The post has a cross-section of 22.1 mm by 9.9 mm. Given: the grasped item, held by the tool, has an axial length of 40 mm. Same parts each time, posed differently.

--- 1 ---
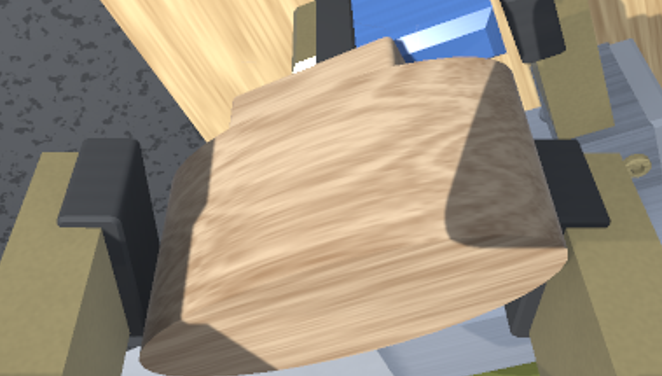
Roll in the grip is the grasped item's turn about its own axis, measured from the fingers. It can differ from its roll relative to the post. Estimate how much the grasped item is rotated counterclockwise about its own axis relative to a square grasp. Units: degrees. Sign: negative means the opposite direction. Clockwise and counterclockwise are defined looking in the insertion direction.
28
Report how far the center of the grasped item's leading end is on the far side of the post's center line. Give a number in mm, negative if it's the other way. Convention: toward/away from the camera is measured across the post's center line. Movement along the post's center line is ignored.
4.6
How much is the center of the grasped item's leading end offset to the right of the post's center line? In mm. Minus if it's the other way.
-17.4
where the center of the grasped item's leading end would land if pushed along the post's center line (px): (329, 96)
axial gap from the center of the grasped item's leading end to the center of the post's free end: 1.0 mm

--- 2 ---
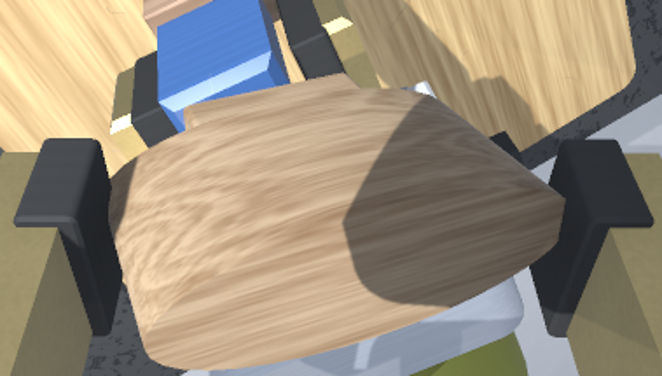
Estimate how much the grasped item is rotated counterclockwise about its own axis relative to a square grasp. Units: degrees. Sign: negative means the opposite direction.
3
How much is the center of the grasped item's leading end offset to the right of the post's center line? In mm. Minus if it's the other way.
6.4
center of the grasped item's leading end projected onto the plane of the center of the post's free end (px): (263, 97)
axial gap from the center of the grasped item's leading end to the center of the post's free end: 10.1 mm

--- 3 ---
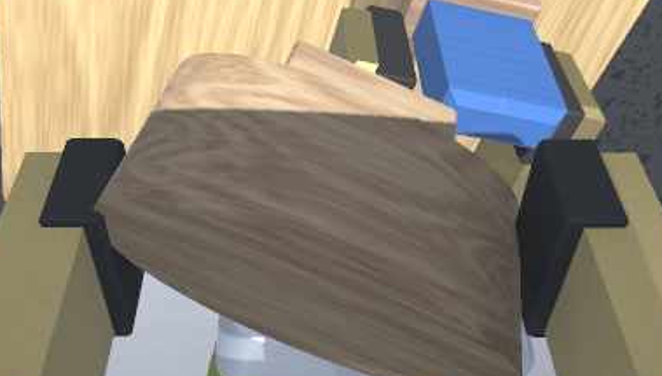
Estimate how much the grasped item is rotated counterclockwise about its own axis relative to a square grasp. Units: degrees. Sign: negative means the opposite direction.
-21
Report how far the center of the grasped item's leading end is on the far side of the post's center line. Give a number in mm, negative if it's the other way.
-13.1
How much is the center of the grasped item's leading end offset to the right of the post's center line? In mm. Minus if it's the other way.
-22.6
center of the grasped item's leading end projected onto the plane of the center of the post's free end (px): (357, 96)
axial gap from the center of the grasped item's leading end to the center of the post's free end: 3.3 mm
